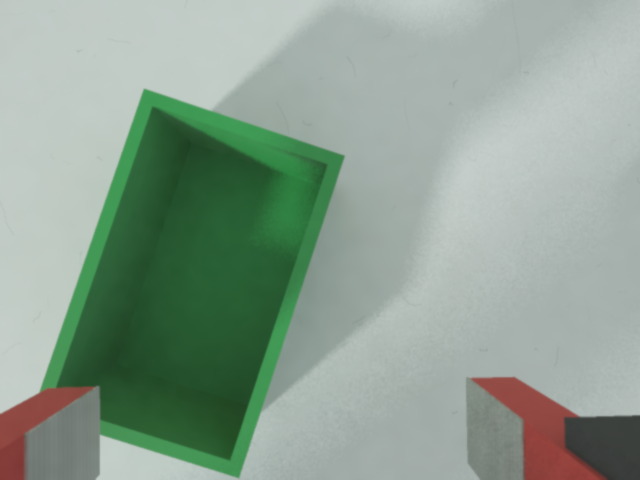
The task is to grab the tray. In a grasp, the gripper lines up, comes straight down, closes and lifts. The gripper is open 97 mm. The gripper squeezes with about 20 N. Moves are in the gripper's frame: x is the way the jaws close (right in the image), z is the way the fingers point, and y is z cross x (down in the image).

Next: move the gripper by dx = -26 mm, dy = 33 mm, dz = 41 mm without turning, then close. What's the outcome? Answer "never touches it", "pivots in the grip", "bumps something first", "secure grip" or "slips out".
never touches it
